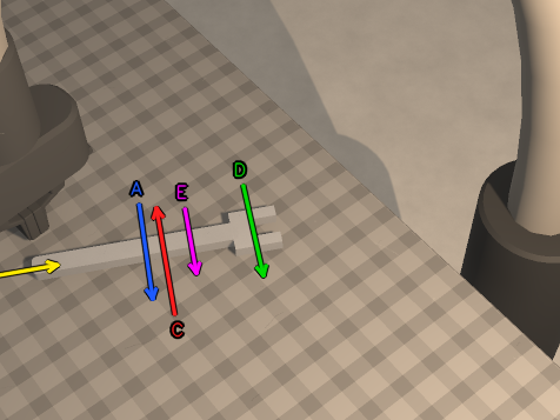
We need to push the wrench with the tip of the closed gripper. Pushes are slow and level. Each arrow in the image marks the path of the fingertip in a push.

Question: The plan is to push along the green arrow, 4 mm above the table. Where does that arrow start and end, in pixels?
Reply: From [243, 185] to [263, 275]

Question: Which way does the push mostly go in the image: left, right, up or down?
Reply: down

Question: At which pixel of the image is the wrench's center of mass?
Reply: [168, 245]

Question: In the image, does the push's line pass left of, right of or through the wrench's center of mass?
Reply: Right of it

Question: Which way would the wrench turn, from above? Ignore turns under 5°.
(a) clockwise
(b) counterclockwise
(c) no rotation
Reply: a
